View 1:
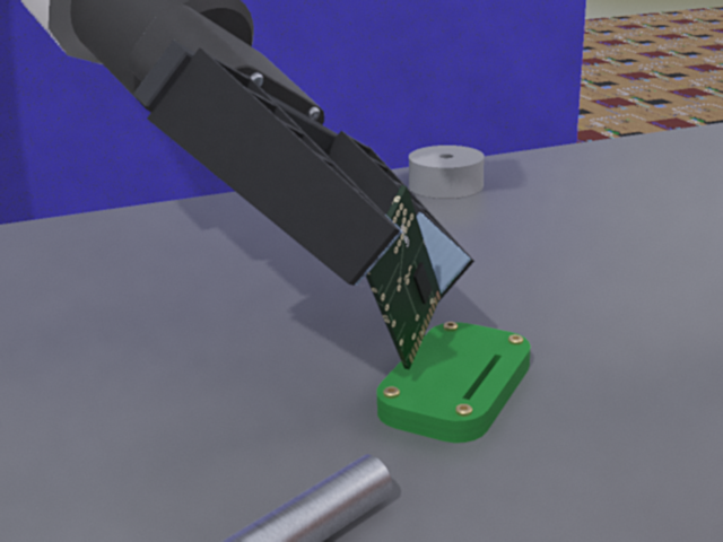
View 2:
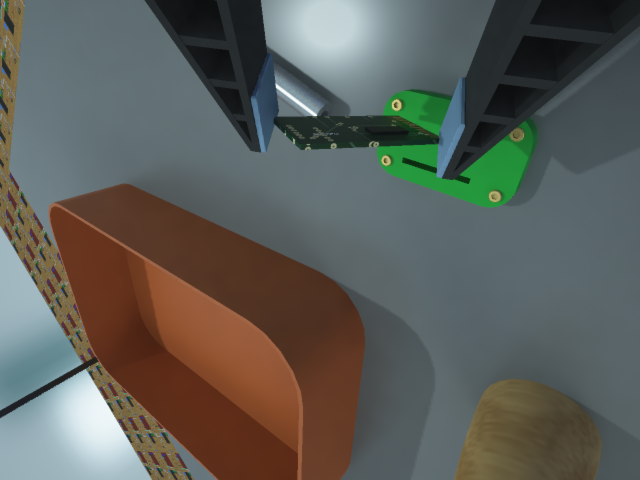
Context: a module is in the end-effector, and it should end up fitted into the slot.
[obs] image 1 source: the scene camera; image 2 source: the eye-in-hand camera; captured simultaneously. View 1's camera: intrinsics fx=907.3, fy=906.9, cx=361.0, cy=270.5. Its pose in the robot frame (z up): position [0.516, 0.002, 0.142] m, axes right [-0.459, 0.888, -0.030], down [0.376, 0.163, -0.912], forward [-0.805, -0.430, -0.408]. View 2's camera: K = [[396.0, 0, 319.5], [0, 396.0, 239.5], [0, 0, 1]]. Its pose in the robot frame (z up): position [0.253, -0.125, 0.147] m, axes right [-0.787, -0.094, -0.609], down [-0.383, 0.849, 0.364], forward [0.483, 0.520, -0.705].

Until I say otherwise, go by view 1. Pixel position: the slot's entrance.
(482, 376)
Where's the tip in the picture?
(423, 331)
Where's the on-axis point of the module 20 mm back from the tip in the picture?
(408, 289)
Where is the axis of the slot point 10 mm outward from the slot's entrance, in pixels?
(483, 345)
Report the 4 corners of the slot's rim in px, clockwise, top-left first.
(495, 354), (502, 355), (469, 400), (461, 398)
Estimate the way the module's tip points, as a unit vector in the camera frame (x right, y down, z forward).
[0.26, 0.61, 0.75]
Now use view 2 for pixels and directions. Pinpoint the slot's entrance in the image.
(434, 170)
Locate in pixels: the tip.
(419, 128)
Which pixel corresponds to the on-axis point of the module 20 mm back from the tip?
(367, 129)
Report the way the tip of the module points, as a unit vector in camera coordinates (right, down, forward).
[0.92, -0.12, 0.37]
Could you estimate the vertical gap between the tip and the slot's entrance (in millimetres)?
13.0 mm
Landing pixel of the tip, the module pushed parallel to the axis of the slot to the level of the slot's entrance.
(435, 122)
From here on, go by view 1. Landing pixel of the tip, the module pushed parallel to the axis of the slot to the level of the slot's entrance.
(423, 370)
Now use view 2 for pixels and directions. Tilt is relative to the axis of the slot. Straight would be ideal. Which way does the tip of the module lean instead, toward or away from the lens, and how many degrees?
Toward the lens, 23.5°
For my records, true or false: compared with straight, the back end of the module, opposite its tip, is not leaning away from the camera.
False
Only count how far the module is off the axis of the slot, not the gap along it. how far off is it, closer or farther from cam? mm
closer, 7.8 mm
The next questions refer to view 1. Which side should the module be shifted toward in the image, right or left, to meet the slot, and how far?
Right, 17.1 mm
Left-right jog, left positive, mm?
-17.1 mm
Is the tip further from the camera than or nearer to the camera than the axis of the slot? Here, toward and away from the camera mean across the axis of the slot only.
Further
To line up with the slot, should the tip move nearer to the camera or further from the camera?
Nearer
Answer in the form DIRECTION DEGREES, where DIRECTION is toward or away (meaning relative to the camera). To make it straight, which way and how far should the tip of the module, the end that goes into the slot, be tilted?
toward 27.9
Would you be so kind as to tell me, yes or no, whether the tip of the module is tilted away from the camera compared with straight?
Yes
